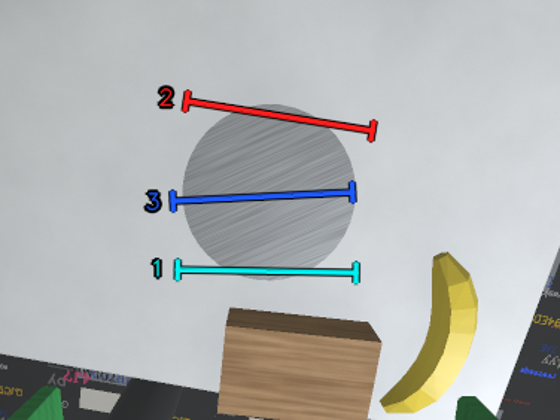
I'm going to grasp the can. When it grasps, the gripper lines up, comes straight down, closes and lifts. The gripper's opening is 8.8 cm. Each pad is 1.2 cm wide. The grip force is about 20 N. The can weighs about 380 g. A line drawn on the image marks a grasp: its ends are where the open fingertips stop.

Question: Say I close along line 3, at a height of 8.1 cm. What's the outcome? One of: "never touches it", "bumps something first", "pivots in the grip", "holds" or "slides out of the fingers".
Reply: holds
